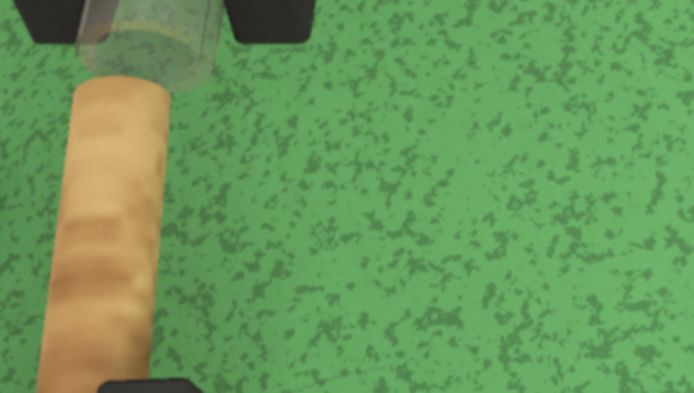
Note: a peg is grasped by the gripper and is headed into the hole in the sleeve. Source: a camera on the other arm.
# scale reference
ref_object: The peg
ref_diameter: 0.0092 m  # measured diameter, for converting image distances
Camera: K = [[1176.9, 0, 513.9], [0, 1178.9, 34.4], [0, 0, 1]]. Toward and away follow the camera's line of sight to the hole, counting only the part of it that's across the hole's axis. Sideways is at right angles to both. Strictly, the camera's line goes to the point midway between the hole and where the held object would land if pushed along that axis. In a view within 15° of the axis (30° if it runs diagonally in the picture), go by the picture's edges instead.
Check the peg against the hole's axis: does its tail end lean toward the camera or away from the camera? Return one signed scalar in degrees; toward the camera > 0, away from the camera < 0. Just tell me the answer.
-1.4
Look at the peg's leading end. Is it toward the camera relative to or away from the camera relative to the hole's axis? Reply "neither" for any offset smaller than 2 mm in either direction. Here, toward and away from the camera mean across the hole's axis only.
Away
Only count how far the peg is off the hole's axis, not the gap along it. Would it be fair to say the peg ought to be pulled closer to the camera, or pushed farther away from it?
pulled
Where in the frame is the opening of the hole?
[146, 58]
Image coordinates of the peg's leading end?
[123, 98]
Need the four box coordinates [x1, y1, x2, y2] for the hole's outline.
[91, 29, 199, 85]
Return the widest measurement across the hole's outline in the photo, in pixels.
109
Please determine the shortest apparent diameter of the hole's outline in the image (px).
54
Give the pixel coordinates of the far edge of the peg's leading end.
[119, 119]
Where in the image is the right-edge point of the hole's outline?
[199, 67]
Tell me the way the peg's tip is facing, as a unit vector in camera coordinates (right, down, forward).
[-0.08, -0.86, 0.51]
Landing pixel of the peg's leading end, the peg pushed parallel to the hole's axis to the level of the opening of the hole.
[123, 93]
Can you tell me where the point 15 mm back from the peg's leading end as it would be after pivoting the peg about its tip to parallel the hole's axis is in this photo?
[94, 238]
